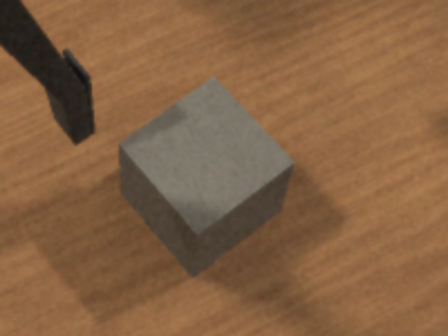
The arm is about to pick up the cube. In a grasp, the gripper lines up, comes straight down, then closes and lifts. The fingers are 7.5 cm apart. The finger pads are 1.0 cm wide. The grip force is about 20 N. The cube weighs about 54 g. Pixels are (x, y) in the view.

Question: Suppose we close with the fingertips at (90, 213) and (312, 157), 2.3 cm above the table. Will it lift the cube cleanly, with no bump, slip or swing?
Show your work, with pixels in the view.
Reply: Way in: clear.
The fingers overlap it by 1.6 cm from their tips.
Width at the pads: 4.5 cm
Once gripped, the pads press on it about 20° from head-on.
Weight: about 54 g
Center of mass: (203, 178), 0.4 cm horizontally from the middle of where it's gripped
The pads can hold that.
Answer: Yes.
